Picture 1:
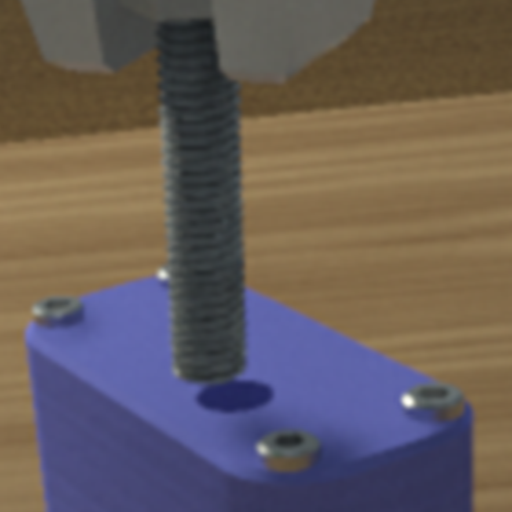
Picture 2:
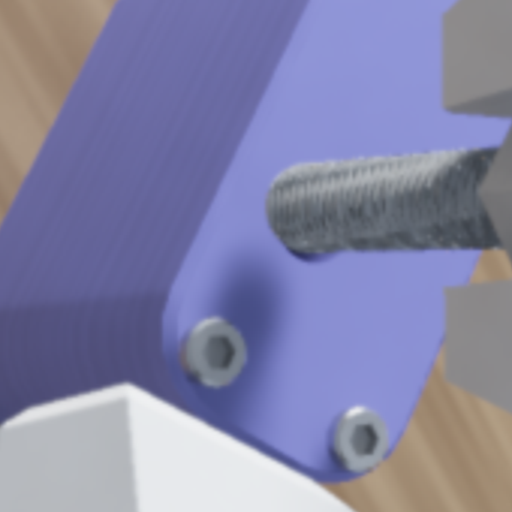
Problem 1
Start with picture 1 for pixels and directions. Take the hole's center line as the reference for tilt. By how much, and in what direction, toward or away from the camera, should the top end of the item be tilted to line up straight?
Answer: 4° away from the camera
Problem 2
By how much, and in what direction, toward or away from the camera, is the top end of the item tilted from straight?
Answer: 4° toward the camera
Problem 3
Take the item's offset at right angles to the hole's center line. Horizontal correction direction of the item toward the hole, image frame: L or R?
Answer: R
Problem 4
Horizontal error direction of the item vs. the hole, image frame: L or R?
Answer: L
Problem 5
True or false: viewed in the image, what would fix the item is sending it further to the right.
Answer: True
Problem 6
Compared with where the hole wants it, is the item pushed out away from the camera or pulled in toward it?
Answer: Pulled in
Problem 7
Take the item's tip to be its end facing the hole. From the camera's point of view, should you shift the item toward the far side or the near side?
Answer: The far side
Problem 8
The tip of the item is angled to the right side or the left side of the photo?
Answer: It is angled to the left side.
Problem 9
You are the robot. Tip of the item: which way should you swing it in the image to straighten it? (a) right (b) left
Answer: a
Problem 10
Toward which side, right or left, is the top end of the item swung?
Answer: right
